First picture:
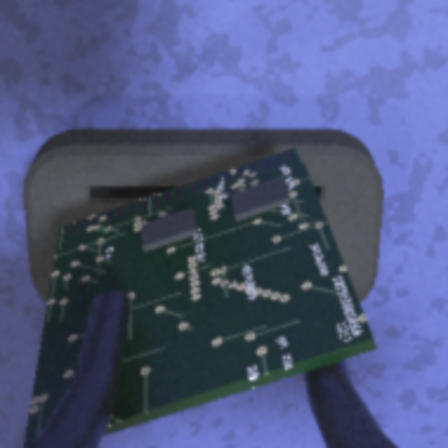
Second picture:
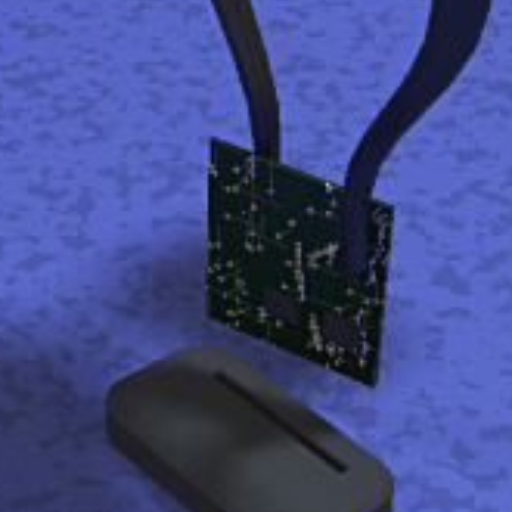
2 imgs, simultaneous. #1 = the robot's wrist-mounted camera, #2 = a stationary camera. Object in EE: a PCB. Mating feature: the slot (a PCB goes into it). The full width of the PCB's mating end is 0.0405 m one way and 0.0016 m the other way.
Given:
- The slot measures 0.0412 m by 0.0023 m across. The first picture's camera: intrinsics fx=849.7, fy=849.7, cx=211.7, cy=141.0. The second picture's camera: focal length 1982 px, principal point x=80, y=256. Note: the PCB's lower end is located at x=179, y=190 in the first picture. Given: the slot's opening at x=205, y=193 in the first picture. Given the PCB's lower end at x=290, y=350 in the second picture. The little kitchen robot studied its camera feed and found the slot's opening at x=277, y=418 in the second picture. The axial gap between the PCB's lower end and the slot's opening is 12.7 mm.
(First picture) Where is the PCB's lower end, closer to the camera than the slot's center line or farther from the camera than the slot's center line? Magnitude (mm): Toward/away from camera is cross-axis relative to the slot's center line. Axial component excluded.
Closer, 6.2 mm
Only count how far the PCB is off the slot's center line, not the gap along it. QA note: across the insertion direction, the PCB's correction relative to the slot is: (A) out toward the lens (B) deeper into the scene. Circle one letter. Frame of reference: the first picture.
B
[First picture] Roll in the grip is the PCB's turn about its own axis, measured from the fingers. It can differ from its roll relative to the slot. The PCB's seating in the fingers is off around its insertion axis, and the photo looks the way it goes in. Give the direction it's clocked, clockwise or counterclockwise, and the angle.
counterclockwise, 19°
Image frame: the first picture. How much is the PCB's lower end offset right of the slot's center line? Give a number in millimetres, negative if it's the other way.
-4.4
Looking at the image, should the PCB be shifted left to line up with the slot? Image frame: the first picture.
No
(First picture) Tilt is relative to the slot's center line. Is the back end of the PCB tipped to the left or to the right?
right
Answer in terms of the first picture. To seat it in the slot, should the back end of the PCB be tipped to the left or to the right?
left
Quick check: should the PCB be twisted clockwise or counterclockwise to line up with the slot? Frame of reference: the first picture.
clockwise
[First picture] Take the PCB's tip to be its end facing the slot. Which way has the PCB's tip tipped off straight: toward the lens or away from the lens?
Toward the lens, by 3°.
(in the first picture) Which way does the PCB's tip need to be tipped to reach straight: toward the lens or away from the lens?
Away from the lens, by 3°.
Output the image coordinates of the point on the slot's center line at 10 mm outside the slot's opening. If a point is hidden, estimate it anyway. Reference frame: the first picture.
x=204, y=219
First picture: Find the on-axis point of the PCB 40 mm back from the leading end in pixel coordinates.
x=193, y=351
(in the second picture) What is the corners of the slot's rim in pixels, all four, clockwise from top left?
x=211, y=372, x=219, y=368, x=348, y=467, x=340, y=471
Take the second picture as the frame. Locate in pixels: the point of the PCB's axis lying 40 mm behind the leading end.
x=298, y=205
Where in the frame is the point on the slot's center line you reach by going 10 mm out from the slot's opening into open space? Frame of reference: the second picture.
x=279, y=382
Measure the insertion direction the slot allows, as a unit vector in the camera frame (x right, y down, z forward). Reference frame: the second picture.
[0.03, 0.81, 0.58]
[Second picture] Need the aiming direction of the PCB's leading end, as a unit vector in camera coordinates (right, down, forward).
[0.03, 0.75, 0.66]
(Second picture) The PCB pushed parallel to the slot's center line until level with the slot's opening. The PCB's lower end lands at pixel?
x=288, y=396
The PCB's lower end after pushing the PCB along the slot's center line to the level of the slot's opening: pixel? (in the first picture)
x=181, y=160
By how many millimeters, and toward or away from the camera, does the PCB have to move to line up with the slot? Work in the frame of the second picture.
7.4 mm toward the camera.
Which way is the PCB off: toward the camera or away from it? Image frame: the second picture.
Away from the camera, 7.4 mm.
